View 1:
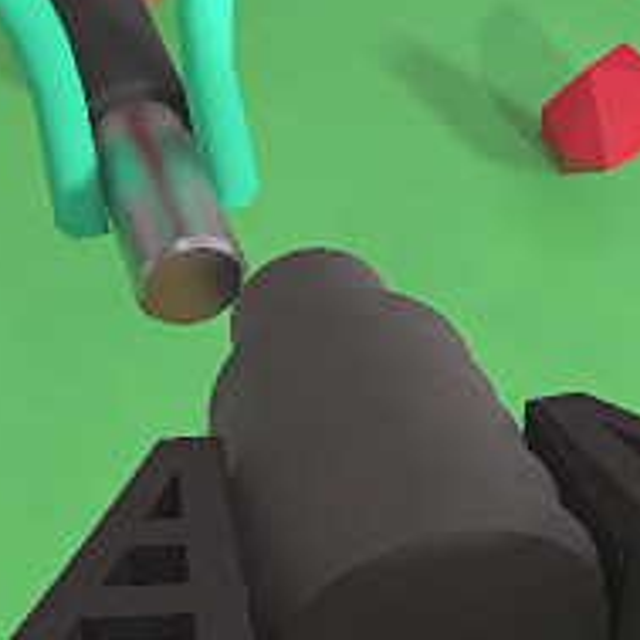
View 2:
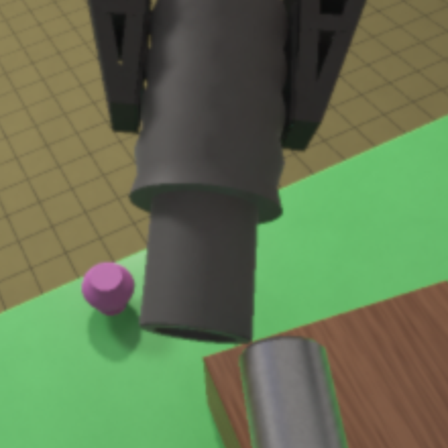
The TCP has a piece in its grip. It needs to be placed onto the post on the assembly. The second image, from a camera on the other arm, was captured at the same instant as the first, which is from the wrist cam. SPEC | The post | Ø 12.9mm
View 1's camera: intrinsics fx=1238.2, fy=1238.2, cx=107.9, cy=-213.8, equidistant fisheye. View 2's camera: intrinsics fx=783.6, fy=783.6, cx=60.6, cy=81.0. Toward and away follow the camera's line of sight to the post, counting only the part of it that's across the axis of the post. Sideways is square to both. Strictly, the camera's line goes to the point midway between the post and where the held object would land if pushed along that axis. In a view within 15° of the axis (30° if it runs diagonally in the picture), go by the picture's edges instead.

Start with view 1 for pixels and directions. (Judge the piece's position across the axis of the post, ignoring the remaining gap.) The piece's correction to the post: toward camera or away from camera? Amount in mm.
Toward camera, 7.8 mm.
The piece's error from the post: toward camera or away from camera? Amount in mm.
Away from camera, 7.8 mm.
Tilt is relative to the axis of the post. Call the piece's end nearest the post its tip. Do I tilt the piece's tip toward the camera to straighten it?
Yes.
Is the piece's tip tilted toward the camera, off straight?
No.
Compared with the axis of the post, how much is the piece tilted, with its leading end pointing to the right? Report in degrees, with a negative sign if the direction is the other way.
3.5
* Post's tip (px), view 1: (193,287)
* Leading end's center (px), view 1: (310,320)
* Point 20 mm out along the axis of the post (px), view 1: (242,412)
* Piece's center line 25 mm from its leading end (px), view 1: (352,429)
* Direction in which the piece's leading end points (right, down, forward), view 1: [0.00, 0.00, 1.00]
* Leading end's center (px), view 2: (194,335)
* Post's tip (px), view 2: (280,350)
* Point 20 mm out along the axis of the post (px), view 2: (258,233)
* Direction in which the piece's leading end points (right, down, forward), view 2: [-0.14, 0.91, -0.39]
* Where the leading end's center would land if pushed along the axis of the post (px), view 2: (198,362)
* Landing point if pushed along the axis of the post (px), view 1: (298,296)
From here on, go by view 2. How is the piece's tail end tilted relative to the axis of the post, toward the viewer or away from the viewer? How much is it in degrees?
15.4 deg toward
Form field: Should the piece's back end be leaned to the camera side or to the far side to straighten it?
The back end should be leaned 15.4° to the far side.
